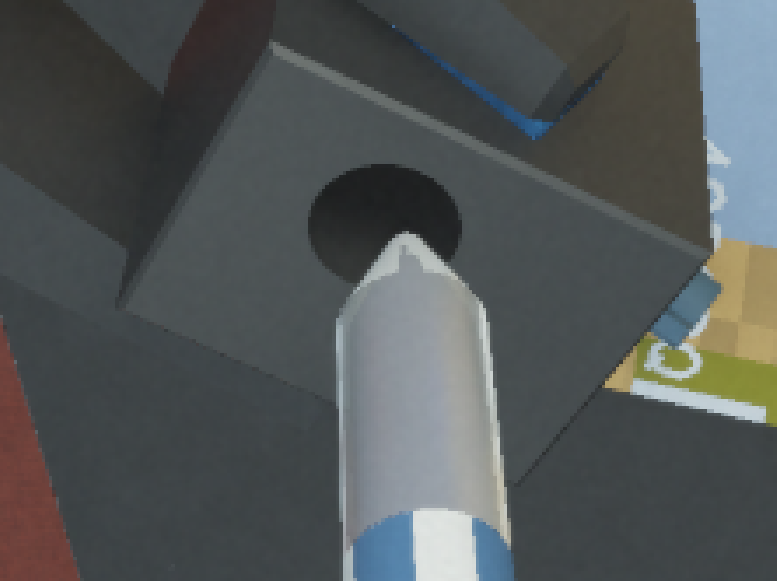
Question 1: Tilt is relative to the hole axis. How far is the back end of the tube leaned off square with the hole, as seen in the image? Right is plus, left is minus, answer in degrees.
5.3°
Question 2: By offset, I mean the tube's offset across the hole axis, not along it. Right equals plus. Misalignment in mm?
2.0 mm
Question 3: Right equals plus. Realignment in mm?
-2.0 mm
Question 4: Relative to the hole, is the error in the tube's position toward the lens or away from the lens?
Toward the lens
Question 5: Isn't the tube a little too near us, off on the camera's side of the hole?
Yes
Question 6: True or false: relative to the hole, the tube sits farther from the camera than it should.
False
